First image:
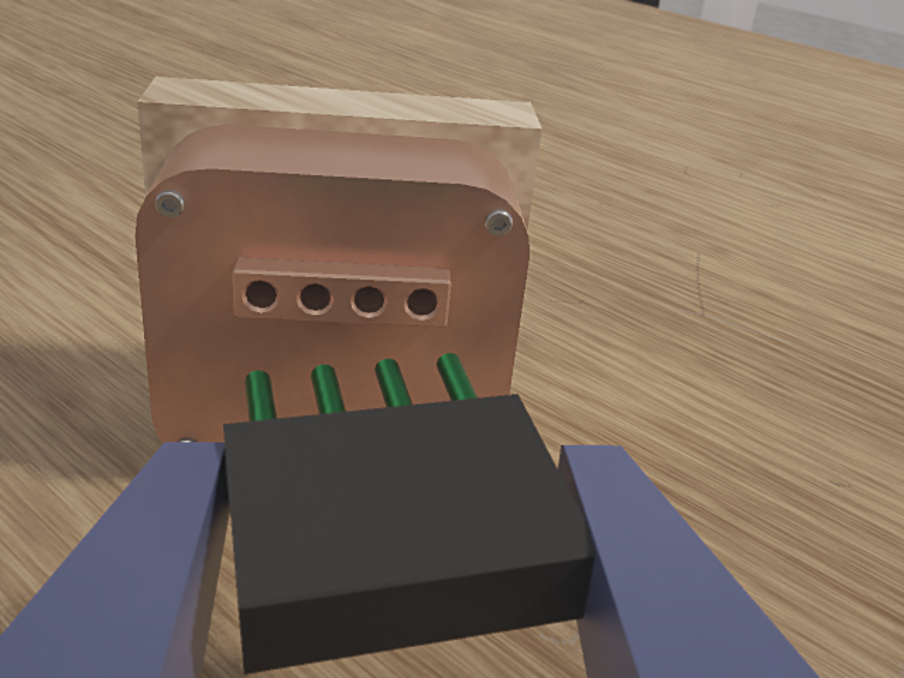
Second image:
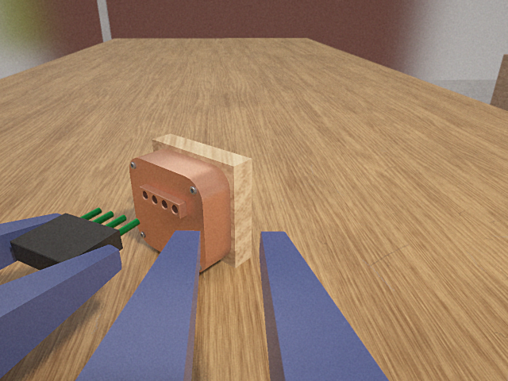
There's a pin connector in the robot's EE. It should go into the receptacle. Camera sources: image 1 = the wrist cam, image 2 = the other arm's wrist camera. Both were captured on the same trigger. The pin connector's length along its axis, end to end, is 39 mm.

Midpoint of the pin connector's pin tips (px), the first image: [355, 371]
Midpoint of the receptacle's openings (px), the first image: [342, 300]
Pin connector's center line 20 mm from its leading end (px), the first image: [385, 475]
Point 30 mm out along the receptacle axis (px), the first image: [332, 419]
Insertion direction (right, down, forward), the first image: [-0.06, -0.52, 0.85]
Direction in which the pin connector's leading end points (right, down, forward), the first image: [-0.25, -0.53, 0.81]
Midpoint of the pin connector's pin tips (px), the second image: [117, 215]
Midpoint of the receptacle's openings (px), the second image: [158, 202]
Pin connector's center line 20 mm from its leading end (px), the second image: [81, 237]
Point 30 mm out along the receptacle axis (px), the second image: [105, 225]
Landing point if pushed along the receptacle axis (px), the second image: [161, 197]
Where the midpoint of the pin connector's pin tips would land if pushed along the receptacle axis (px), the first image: [359, 278]
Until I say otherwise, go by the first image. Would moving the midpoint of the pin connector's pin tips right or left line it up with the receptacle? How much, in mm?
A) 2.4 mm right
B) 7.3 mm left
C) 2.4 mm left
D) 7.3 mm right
C
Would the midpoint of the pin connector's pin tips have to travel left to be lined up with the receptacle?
Yes
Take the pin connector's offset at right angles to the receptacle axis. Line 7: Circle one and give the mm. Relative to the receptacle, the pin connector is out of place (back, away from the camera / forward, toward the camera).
Forward, toward the camera, 3.8 mm
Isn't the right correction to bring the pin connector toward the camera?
No
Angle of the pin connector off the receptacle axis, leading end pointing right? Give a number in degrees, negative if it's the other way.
-10.9
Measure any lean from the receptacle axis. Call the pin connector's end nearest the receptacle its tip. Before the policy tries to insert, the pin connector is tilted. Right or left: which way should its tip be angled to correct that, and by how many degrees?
Right, 10.9 degrees
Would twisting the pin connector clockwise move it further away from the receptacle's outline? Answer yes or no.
No
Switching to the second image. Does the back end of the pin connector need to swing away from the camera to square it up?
Yes
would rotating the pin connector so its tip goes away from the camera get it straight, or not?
no
